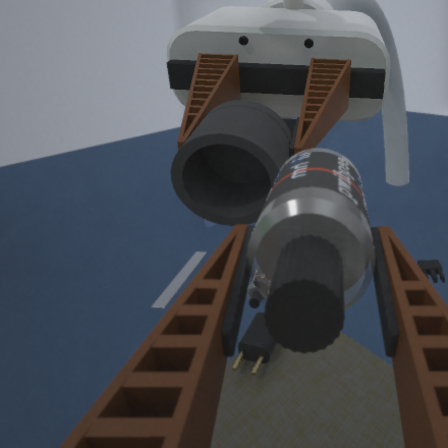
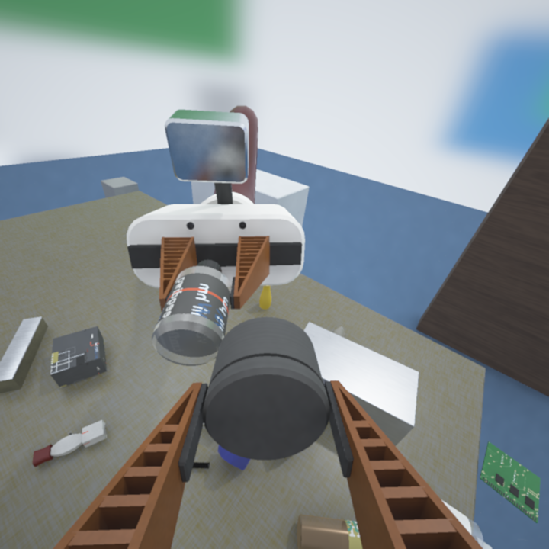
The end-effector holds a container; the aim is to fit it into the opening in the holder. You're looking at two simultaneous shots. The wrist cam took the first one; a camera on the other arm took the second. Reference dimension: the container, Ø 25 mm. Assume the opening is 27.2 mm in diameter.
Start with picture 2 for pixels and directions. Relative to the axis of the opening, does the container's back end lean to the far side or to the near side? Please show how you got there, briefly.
Leading end at [186, 349]
30 mm back along its center line: [202, 292]
If it were straight, that would be at [205, 307]
The difference has a component of 14.7 px to the near side
At about 1.92 px/mm, that's 14.7 / 1.92 = 7.7 mm
Its back end leans asin(7.7 / 30) = 15° that way, so its leading end points to the far side
=> Near side

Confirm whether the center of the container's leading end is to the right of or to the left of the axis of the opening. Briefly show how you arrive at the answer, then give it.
Leading end at [186, 349], opening at [266, 358]
Gap along the axis ≈ 2.9 mm
Pushed straight in, it lands at [184, 354]
Its miss has a component of 81.5 px left
Scale that way ≈ 2.9 px/mm
Offset = 81.5 / 2.9 = 28.1 mm
=> Left

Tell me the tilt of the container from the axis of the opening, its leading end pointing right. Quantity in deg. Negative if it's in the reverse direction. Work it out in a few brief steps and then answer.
Leading end at [186, 349]
30 mm back along its center line: [202, 292]
If it were straight, that would be at [205, 307]
The difference has a component of 4.4 px left
At about 2.24 px/mm, that's 4.4 / 2.24 = 2.0 mm
Its back end leans asin(2.0 / 30) = 4° that way, so its leading end points right
=> 4
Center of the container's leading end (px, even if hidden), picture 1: [319, 187]
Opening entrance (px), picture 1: [226, 182]
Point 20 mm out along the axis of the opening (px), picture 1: [201, 234]
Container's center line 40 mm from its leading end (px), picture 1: [307, 284]
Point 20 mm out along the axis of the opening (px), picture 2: [266, 326]
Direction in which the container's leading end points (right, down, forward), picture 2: [0.03, 0.61, -0.79]
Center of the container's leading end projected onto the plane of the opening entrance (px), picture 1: [319, 181]
